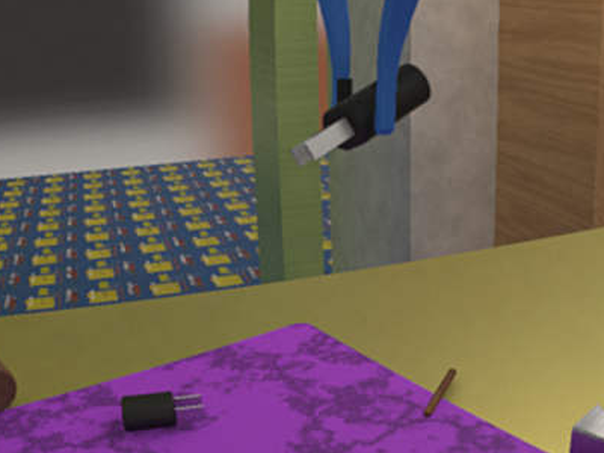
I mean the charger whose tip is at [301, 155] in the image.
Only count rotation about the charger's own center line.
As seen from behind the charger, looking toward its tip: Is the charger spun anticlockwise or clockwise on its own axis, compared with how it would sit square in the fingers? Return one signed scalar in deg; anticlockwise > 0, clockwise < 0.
-15
